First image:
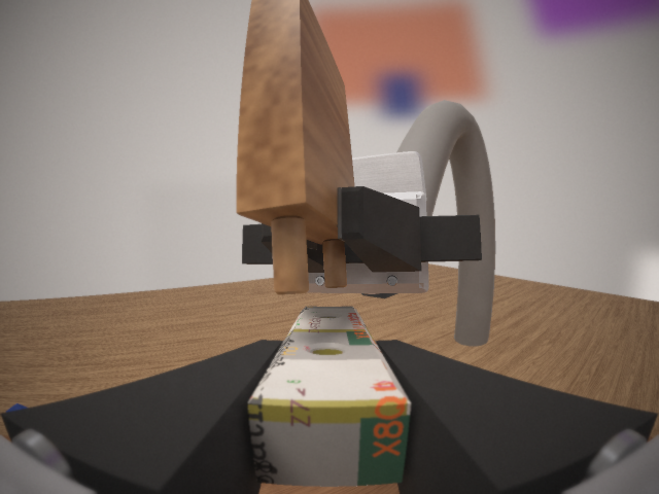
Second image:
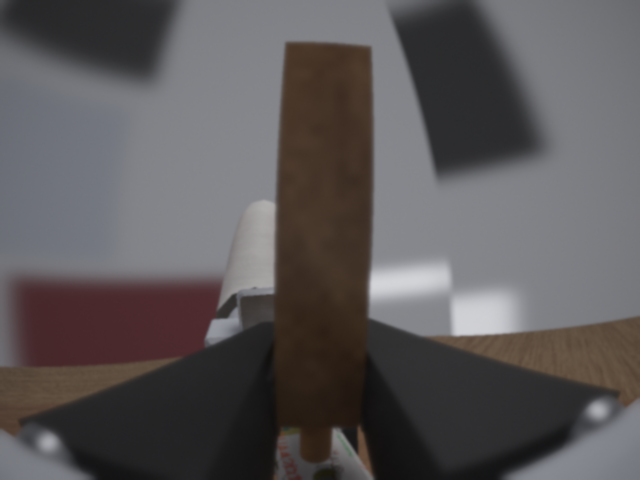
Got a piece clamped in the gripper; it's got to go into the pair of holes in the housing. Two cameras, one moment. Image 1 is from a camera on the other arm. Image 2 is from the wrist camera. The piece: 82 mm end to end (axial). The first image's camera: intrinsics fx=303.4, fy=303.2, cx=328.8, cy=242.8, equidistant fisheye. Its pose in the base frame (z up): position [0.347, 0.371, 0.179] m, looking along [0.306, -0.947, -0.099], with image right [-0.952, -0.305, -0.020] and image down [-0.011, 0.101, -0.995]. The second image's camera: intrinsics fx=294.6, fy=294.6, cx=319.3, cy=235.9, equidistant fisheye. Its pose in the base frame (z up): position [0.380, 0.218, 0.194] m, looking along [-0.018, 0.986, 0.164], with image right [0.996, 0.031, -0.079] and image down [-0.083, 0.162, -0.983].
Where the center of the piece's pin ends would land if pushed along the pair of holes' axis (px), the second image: [316, 435]
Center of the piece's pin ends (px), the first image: [319, 290]
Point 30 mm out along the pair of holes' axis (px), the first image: [327, 213]
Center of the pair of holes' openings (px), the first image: [327, 328]
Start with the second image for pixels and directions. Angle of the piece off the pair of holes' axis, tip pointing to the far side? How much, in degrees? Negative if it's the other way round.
3
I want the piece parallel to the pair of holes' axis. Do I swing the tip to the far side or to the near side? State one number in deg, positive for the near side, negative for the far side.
3
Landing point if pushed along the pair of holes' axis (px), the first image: [319, 327]
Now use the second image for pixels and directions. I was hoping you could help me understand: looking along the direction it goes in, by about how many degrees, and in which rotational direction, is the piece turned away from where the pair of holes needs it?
15° clockwise
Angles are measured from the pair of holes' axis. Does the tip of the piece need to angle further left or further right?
Further right
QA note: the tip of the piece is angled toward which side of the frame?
Left
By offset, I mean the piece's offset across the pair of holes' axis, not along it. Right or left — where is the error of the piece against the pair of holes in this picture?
Right
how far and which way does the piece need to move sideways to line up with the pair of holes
2.6 mm left
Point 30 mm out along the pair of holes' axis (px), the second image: [299, 345]
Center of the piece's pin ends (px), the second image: [314, 409]
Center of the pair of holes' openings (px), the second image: [307, 434]
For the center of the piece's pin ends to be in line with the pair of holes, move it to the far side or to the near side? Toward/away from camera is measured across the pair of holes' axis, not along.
Far side
